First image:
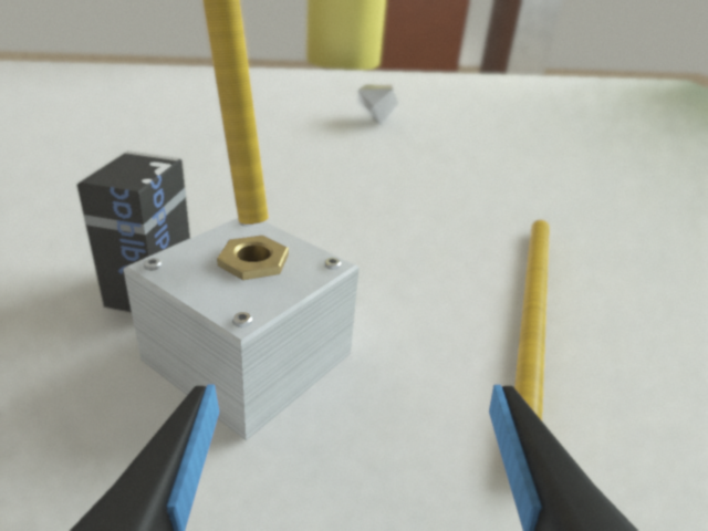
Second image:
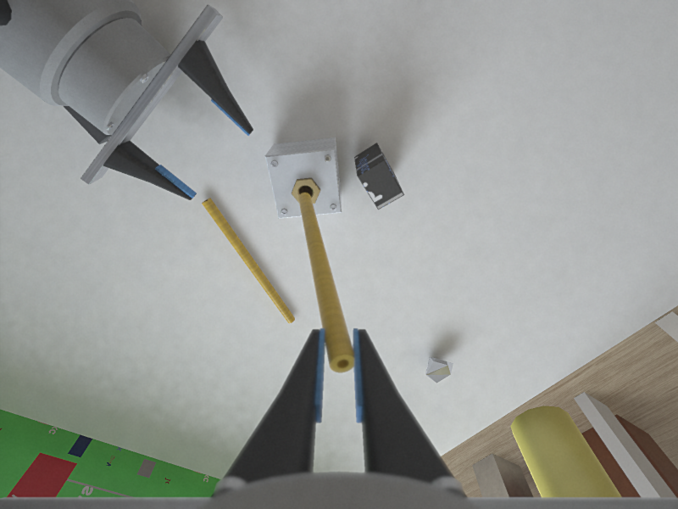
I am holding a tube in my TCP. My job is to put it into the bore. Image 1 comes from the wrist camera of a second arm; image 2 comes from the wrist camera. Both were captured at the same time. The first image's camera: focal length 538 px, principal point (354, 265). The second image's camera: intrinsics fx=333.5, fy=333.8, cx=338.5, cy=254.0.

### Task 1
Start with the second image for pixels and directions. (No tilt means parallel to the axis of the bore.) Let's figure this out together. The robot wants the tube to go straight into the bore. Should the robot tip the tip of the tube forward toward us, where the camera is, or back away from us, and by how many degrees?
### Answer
Forward toward us, 3 degrees.
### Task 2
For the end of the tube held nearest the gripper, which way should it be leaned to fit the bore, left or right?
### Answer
left
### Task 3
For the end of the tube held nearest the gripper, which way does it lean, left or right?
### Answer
right
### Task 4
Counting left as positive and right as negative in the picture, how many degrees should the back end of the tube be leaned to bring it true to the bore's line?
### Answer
9°
